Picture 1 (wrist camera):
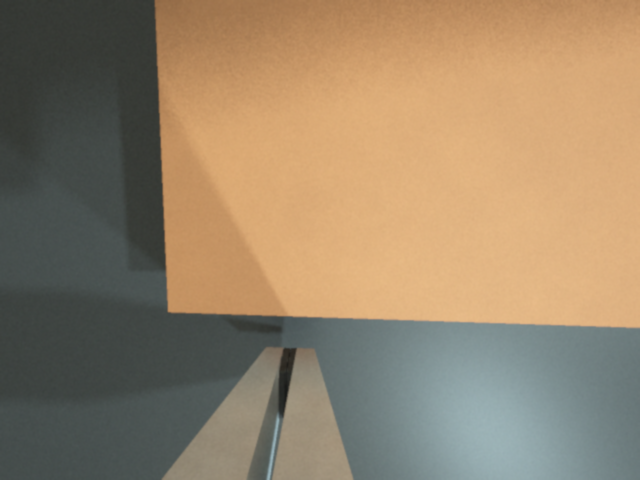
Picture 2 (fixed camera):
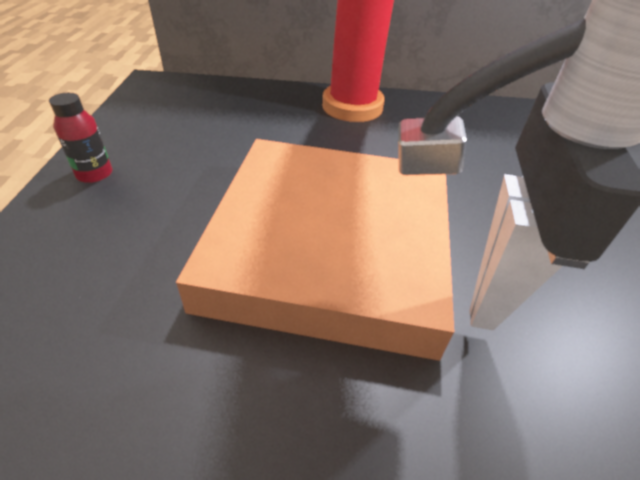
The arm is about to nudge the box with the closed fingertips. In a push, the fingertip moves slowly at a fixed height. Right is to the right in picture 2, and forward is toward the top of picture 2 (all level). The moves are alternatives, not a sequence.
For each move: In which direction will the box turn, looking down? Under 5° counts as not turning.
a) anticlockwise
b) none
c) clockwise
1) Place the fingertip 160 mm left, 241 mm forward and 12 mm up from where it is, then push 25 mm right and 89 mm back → b
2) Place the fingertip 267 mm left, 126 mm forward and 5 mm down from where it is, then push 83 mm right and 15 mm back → b
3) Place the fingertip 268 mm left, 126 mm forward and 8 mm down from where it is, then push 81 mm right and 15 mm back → b
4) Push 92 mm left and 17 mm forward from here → c
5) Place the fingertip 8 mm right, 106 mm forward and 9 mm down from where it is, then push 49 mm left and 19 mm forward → a
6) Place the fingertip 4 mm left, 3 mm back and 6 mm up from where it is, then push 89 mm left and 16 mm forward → c
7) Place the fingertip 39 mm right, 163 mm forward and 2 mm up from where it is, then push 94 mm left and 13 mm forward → a
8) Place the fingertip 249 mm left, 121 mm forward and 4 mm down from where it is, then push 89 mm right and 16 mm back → b
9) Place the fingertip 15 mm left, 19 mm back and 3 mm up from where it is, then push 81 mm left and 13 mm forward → c
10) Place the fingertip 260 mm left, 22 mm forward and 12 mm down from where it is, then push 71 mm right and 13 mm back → a
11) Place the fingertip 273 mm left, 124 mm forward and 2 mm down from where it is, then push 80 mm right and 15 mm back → b
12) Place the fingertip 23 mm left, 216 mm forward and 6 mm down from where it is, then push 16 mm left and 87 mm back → c
